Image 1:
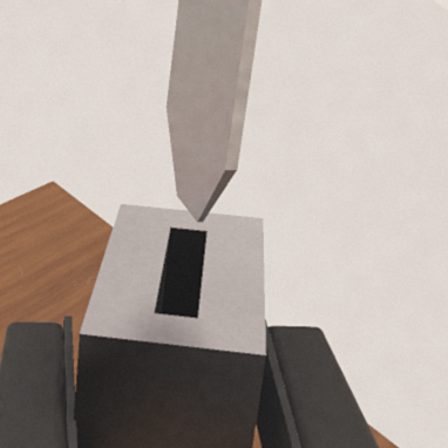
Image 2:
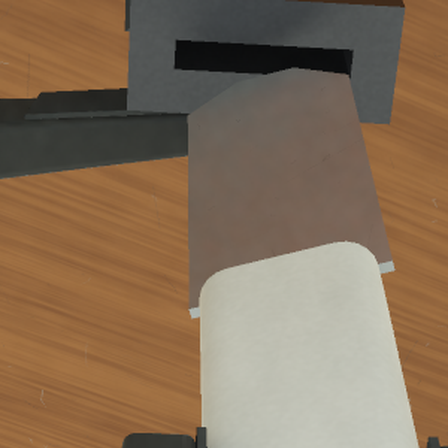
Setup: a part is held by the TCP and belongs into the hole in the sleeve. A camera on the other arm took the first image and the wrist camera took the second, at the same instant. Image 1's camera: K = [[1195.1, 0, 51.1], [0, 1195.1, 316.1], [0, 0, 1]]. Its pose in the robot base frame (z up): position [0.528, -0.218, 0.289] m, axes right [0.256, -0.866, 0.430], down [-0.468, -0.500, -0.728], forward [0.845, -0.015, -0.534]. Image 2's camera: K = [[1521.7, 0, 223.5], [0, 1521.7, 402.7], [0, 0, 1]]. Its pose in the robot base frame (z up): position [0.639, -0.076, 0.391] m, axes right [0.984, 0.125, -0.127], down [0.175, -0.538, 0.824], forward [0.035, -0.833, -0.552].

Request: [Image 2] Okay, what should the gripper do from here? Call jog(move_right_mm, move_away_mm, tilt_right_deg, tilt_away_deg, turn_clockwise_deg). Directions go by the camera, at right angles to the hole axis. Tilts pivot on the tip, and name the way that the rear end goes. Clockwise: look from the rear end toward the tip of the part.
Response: jog(0.0, 0.0, 0, -1, 18)
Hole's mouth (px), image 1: [182, 268]
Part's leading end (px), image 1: [189, 208]
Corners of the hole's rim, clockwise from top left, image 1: [170, 227], [207, 230], [198, 318], [153, 313]
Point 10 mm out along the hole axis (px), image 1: [192, 180]
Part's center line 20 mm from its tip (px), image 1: [214, 18]
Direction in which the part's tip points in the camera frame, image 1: [-0.07, 0.91, 0.42]
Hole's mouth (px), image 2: [263, 59]
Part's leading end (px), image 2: [265, 76]
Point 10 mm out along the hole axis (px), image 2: [266, 85]
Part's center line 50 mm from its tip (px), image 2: [285, 245]
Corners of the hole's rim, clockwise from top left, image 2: [175, 39], [353, 49], [350, 79], [174, 69]
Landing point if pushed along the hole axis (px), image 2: [263, 59]
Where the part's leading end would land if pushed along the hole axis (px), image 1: [183, 268]
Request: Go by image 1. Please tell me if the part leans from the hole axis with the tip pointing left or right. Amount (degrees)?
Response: Left, 1.2°
